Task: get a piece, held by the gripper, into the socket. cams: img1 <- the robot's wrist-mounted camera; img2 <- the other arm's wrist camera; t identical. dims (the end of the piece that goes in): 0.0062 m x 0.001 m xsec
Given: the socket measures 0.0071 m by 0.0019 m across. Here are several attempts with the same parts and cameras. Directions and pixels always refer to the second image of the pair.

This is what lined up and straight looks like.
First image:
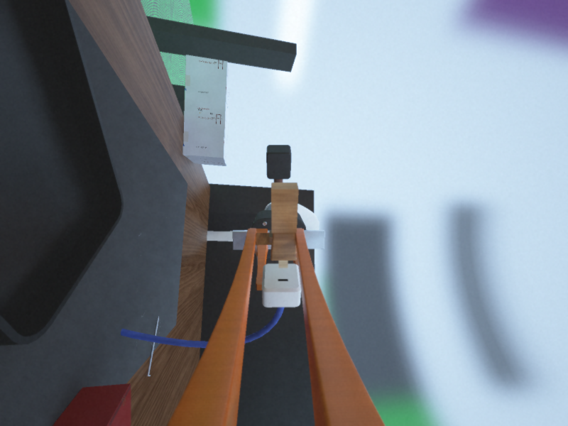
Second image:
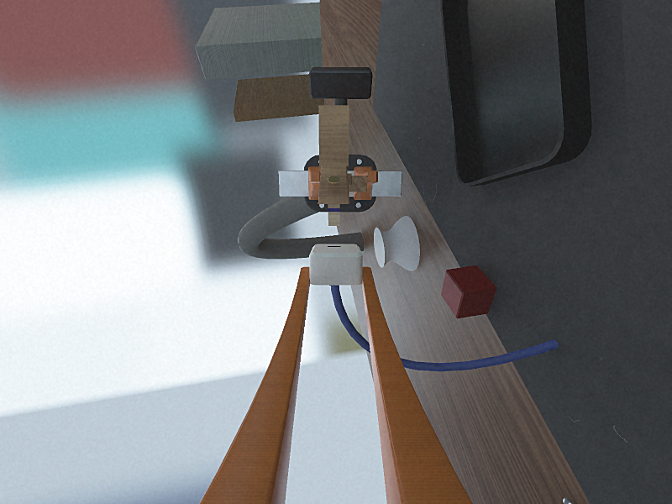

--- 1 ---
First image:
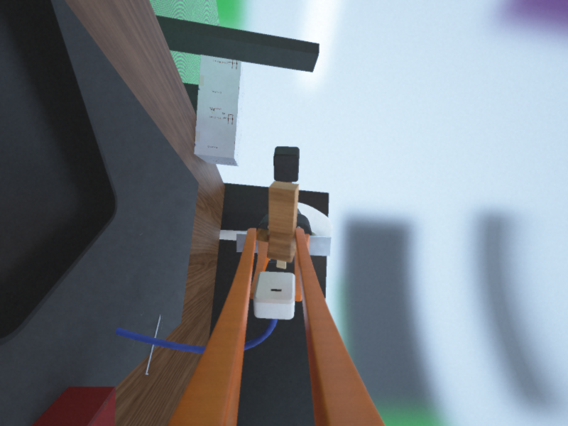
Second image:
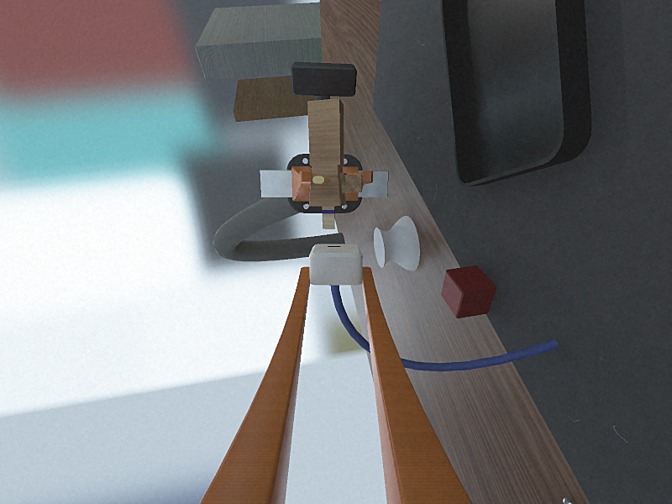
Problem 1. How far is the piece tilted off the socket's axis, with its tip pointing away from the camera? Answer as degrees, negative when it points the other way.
0
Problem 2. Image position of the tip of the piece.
(328, 229)

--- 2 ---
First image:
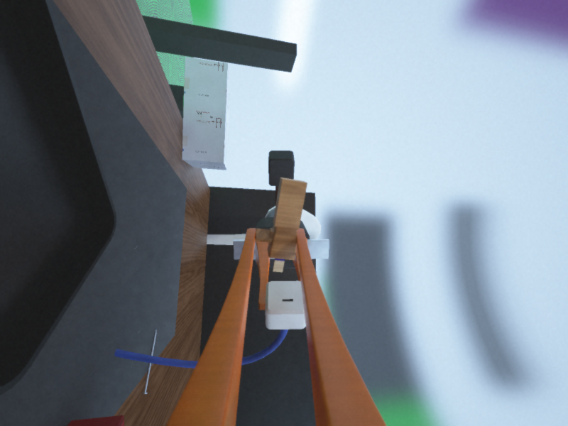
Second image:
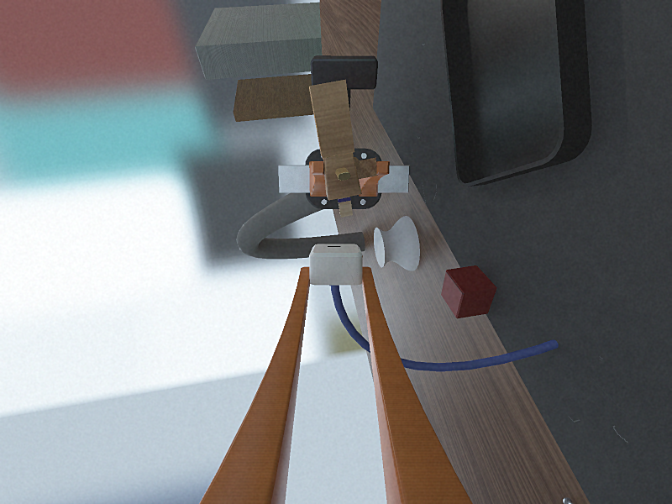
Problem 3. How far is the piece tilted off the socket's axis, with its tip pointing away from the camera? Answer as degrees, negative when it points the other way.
16
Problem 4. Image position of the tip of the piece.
(346, 215)

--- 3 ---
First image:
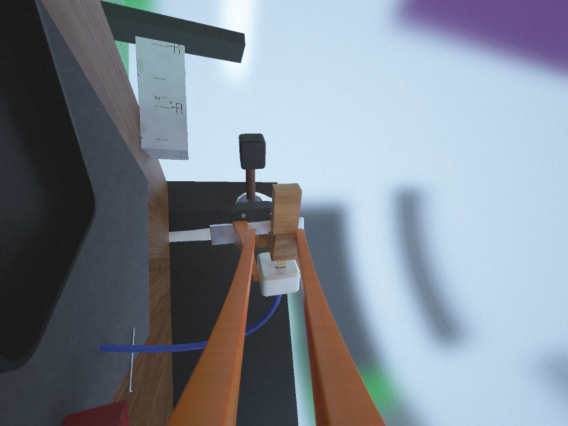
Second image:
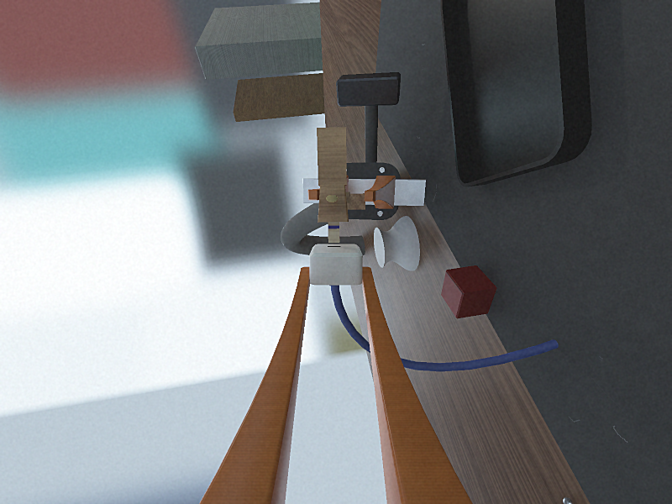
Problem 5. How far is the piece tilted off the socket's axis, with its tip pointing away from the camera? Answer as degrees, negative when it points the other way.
-2
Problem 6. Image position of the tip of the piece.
(334, 242)

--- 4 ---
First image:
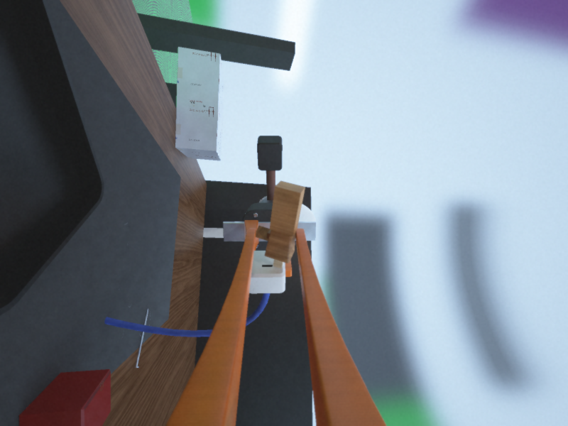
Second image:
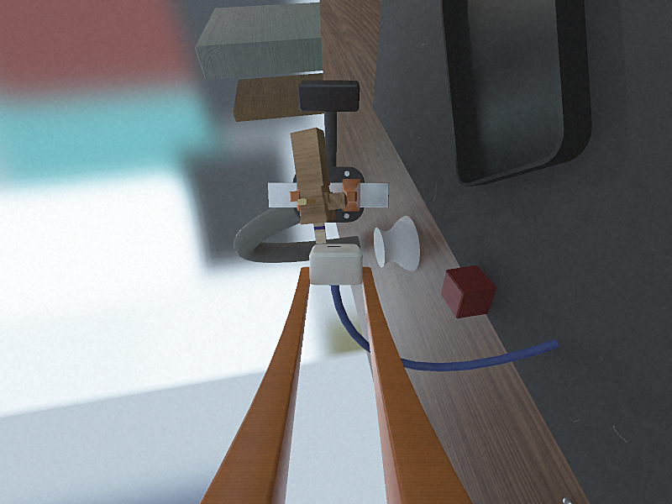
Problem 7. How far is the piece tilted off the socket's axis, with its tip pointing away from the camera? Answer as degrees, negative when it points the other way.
-1
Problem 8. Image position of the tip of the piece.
(321, 243)
